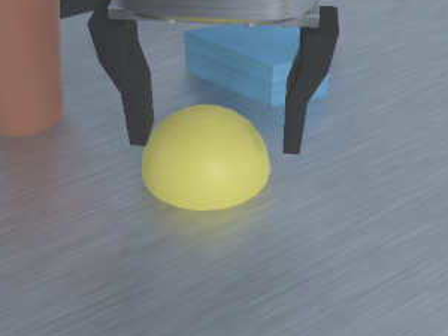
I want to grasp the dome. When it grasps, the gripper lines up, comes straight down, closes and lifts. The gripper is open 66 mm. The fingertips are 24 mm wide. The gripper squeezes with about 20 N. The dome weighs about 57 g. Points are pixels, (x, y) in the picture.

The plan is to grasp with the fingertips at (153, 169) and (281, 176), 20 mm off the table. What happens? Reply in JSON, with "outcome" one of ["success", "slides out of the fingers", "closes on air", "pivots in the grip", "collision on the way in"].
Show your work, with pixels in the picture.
Way in: a finger hits the dome at (156, 156).
Answer: {"outcome": "collision on the way in"}
